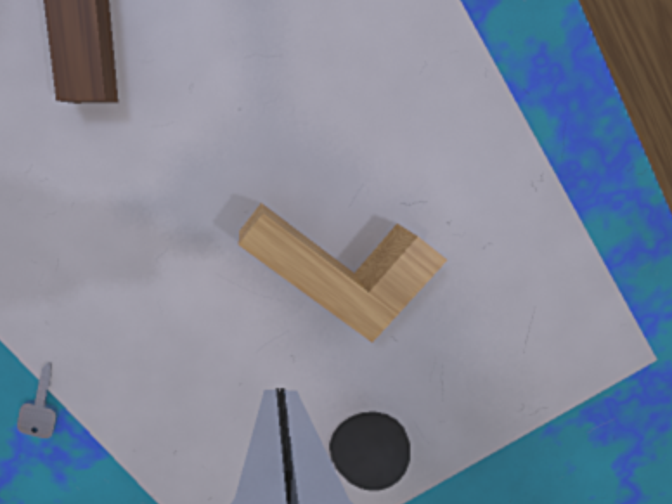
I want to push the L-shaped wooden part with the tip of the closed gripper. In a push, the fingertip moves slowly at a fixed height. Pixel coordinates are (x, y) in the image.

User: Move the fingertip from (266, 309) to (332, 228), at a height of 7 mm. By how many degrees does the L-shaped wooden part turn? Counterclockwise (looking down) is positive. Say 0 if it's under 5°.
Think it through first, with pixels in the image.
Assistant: In the image, it goes mostly up.
The center of mass is at (339, 269). Projected to the push's height, it's at (336, 265).
The push's line passes left of the center of mass.
Pushing up, left of the center of mass, turns it clockwise.
Answer: -39
